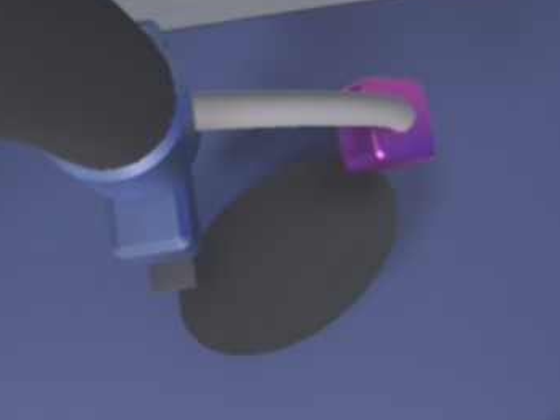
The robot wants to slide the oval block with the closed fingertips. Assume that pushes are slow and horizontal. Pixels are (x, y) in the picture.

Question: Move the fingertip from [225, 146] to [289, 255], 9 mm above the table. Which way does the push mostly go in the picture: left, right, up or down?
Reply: down

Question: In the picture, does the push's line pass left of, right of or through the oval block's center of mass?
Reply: Through it

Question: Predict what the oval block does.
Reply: It slides along with almost no turn.
